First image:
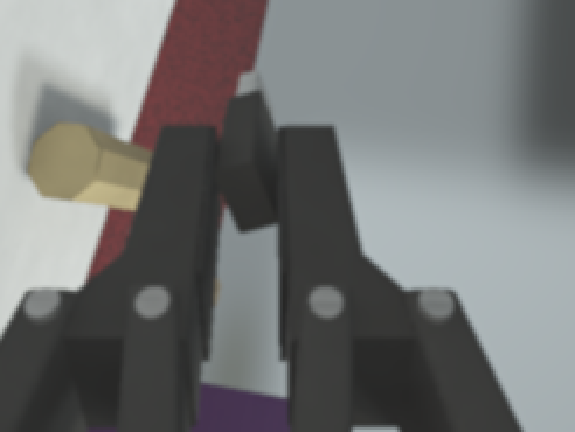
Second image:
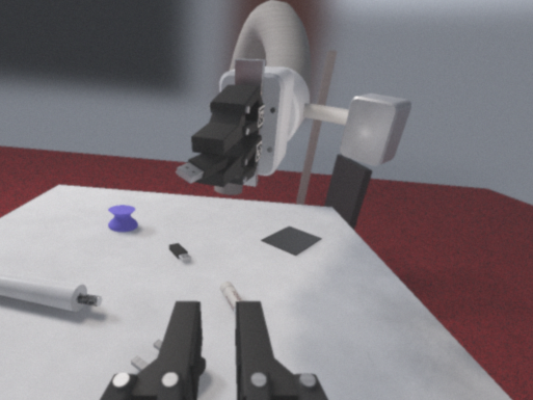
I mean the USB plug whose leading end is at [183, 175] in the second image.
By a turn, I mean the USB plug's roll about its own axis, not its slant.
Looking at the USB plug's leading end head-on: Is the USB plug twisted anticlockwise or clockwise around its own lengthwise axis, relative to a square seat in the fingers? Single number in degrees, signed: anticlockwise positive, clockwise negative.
-20
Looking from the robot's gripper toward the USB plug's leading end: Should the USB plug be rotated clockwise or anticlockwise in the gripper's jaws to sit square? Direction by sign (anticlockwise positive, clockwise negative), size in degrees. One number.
-20
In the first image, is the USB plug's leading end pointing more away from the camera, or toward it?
Away
